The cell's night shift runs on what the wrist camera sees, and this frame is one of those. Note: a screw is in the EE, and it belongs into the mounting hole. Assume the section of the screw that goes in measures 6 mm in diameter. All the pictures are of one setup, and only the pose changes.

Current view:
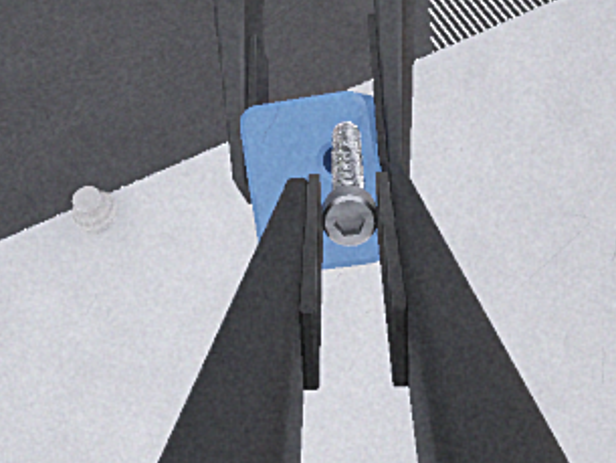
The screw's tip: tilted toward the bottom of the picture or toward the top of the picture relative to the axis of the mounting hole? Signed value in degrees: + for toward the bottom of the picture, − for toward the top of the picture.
-18.7
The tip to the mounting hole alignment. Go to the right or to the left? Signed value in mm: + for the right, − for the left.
-3.1

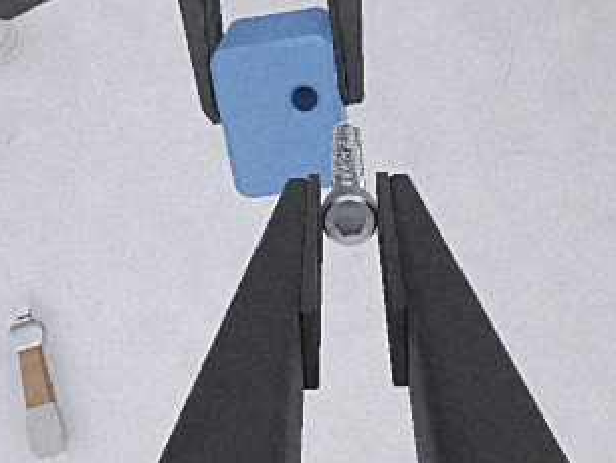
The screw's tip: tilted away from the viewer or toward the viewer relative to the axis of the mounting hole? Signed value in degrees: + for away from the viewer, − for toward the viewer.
-1.0
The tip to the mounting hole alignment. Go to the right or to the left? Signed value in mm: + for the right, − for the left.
-9.8

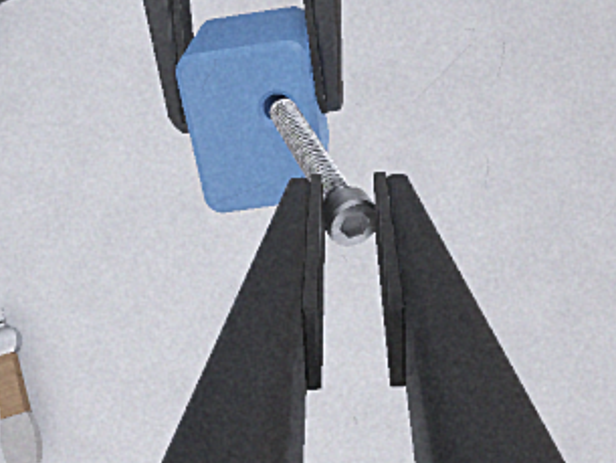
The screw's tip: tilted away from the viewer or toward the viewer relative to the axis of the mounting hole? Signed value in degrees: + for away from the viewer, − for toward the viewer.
-5.5
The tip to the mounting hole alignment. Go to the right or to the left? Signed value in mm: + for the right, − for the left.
-1.2

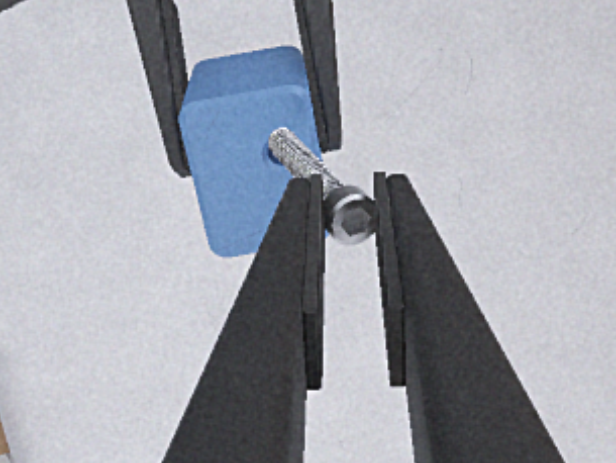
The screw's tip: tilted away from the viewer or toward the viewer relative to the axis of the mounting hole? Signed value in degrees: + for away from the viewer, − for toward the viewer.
0.3
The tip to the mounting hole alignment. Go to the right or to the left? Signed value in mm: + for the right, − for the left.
0.2

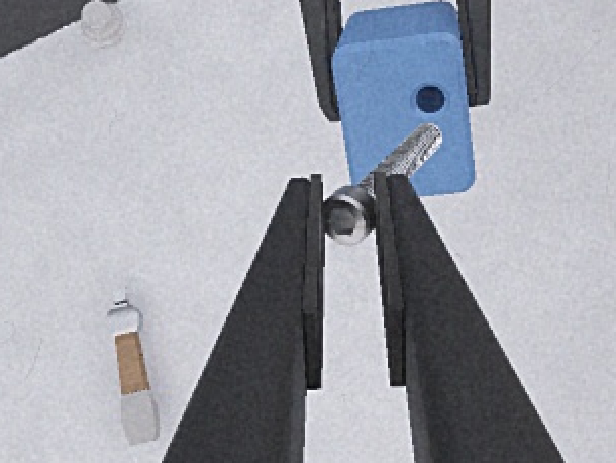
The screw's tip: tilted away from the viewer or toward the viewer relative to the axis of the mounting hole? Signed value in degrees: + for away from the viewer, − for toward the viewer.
-0.9
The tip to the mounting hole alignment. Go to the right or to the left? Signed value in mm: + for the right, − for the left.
0.0

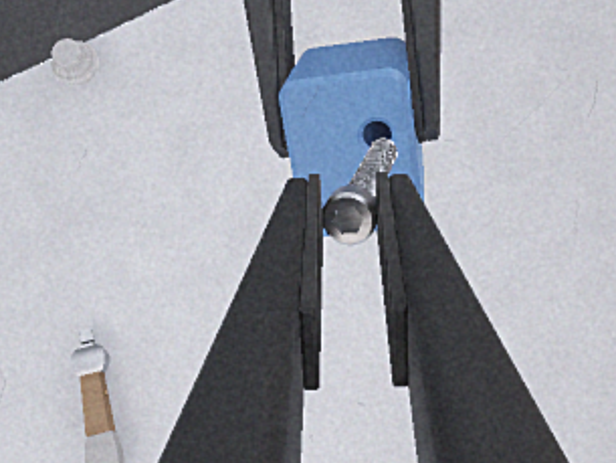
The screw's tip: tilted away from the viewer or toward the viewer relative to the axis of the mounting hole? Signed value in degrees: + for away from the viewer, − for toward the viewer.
2.1
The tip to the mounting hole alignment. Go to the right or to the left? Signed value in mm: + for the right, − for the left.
-2.0

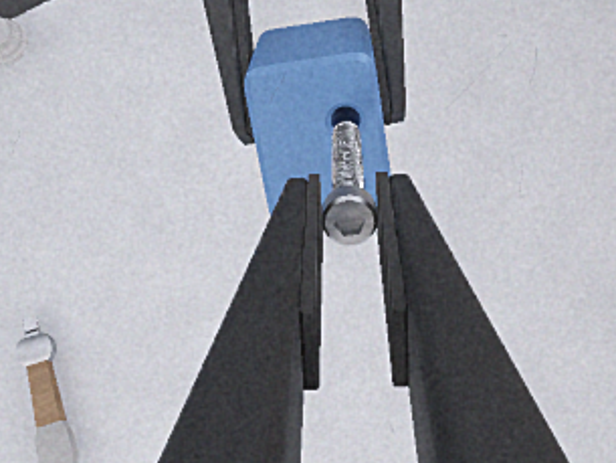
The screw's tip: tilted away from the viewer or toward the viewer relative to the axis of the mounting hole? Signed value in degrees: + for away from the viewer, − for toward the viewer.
0.0
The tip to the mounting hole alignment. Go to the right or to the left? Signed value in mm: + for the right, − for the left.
0.0

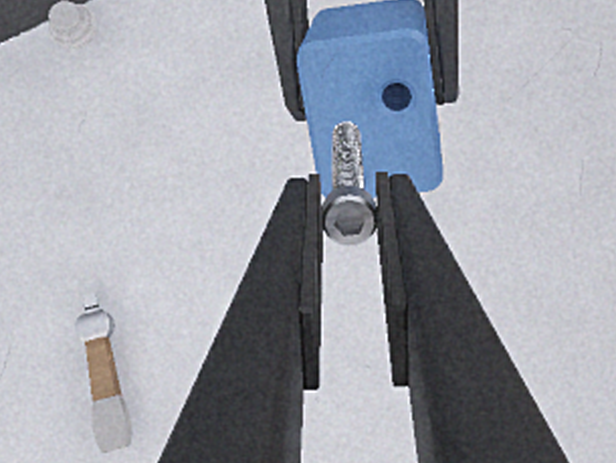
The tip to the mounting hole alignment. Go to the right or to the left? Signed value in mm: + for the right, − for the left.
9.8
